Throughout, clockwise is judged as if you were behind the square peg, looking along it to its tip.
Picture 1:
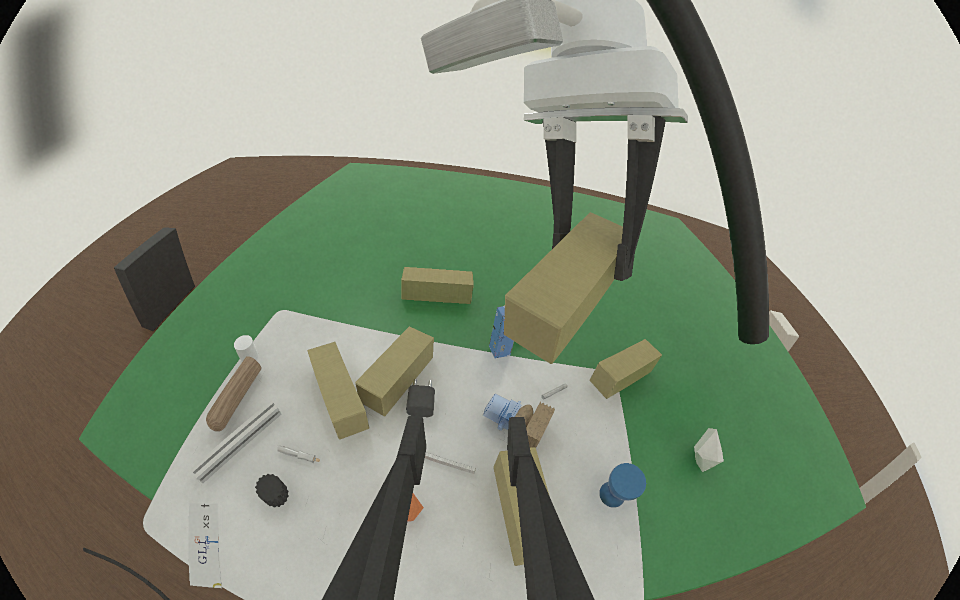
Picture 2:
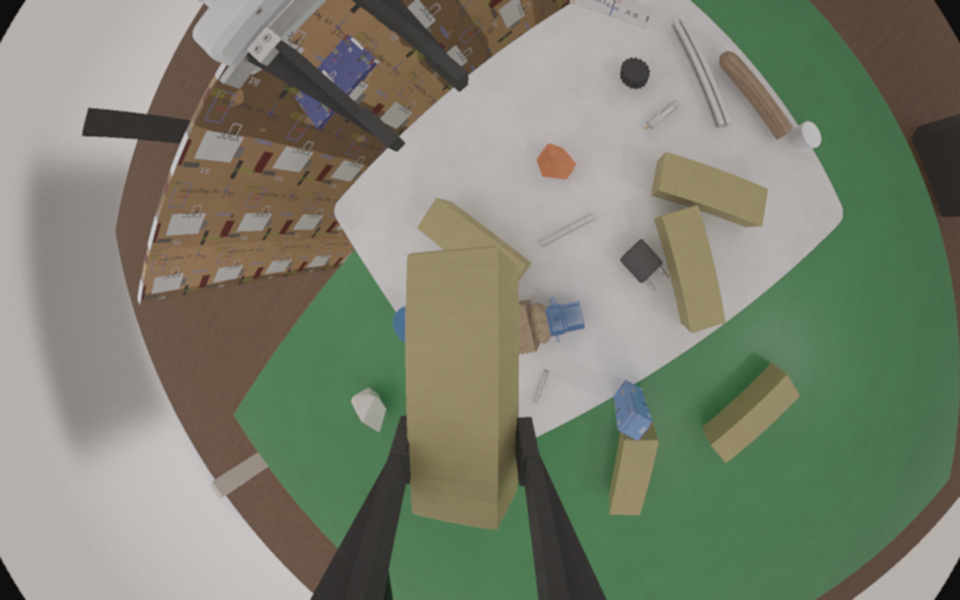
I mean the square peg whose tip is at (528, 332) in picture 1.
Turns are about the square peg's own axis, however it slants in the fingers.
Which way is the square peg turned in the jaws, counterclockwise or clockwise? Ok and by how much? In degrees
counterclockwise, 18°
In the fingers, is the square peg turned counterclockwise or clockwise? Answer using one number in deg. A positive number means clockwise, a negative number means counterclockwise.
-18
